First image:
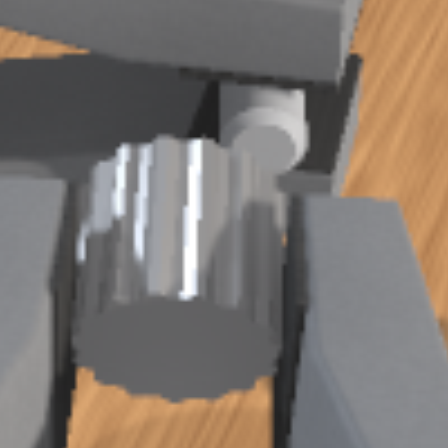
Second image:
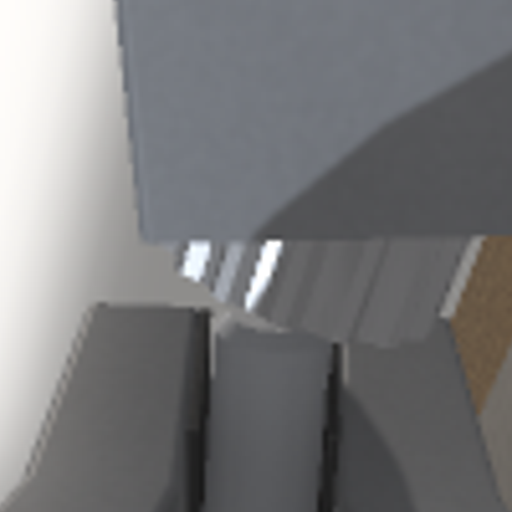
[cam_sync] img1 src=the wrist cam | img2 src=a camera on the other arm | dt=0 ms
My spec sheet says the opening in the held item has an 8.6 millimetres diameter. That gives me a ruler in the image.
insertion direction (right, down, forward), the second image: [-0.06, 0.89, 0.45]
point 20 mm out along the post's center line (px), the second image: (297, 19)
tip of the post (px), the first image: (263, 150)
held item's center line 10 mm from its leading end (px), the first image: (178, 290)
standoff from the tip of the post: 5.5 mm
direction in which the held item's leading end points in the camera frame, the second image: [-0.29, 0.83, 0.47]

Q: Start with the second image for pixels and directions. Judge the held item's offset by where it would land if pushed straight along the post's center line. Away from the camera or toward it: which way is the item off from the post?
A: toward
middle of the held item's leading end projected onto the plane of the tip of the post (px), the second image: (292, 356)

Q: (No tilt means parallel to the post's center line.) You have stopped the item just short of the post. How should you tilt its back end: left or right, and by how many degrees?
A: Left, 14°
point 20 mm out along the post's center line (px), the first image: (269, 298)
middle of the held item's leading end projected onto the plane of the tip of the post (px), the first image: (184, 162)

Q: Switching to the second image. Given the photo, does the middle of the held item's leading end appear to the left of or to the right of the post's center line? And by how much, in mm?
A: 1.4 mm right

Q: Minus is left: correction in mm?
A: -1.4 mm
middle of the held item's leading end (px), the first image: (183, 199)
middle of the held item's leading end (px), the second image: (299, 277)
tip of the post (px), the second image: (275, 315)
